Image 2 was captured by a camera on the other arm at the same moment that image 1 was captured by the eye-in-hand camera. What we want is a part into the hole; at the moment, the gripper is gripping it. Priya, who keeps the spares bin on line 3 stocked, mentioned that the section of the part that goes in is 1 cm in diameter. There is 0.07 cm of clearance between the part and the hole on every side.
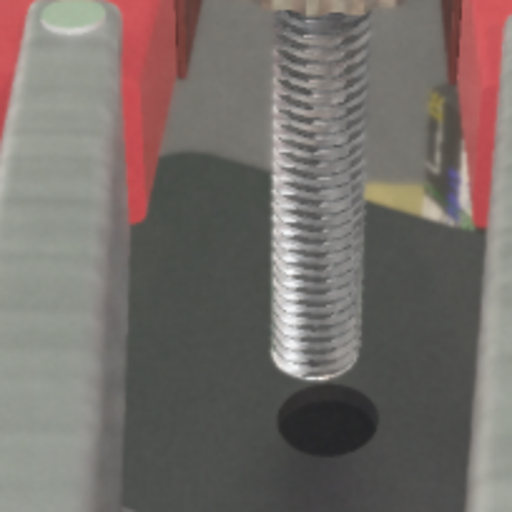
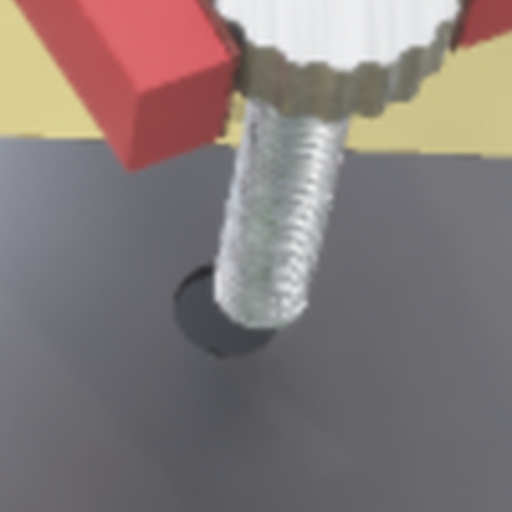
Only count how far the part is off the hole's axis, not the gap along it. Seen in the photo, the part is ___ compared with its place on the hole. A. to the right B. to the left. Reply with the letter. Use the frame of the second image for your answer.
A
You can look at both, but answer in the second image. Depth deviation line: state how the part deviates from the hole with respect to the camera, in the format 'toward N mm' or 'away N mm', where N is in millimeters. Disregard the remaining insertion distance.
toward 1.3 mm
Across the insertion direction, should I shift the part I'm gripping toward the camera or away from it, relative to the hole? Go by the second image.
I should shift it away from the camera.
